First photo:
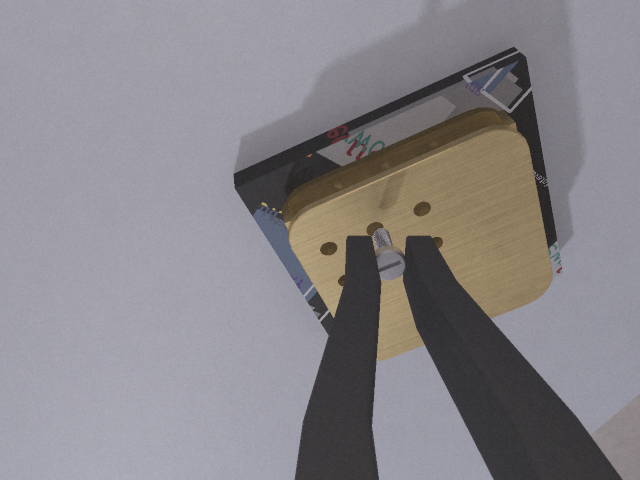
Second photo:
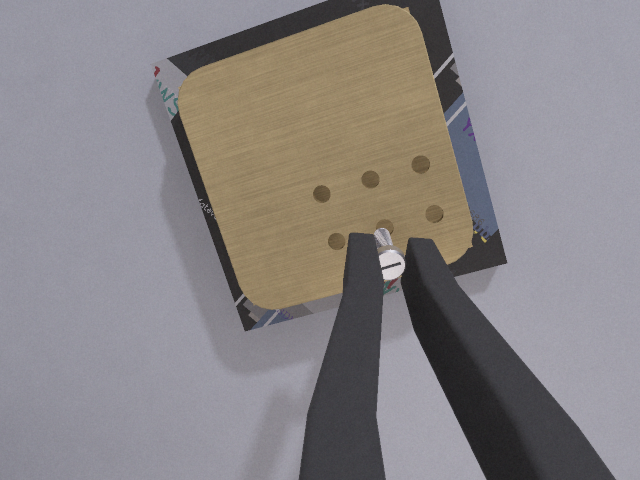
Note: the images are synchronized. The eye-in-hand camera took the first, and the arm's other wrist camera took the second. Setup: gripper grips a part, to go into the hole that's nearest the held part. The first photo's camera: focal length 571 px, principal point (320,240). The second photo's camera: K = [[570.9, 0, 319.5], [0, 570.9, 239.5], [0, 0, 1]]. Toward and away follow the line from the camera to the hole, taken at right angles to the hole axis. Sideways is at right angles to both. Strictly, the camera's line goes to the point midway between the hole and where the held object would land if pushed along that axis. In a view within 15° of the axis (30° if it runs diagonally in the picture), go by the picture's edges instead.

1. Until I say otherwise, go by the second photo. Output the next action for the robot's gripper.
Swing the part's back end 7° left and 14° up in the image, pivoting on its tip. Move the part 1.1 mm right and 1.4 mm up in the image. Then slide it straight in.
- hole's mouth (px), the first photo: (375,229)
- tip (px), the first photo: (381,235)
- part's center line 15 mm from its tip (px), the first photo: (386,254)
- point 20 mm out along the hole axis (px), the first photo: (388,264)
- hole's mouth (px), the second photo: (384,227)
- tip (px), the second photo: (381,234)
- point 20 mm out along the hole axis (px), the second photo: (384,239)
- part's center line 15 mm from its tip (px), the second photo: (386,253)
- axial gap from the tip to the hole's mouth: 5.7 mm
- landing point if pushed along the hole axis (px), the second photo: (381,231)
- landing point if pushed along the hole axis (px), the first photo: (377,225)
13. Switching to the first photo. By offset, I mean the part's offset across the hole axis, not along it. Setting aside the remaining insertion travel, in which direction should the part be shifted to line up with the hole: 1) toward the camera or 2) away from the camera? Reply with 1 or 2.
2
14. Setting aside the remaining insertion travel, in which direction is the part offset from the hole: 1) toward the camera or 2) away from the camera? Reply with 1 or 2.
1
